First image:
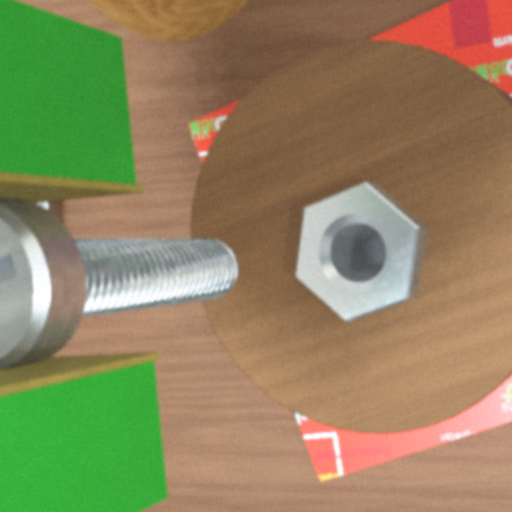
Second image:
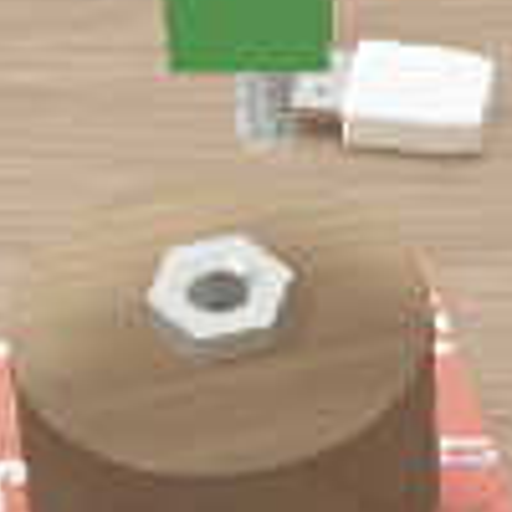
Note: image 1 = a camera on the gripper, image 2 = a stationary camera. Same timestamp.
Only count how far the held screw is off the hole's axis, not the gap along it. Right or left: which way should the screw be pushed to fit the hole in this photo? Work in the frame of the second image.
It should be pushed to the left.
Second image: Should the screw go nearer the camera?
No
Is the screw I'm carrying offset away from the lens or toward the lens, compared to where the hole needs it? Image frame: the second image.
It's offset toward the lens.
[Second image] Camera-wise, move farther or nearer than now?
Farther
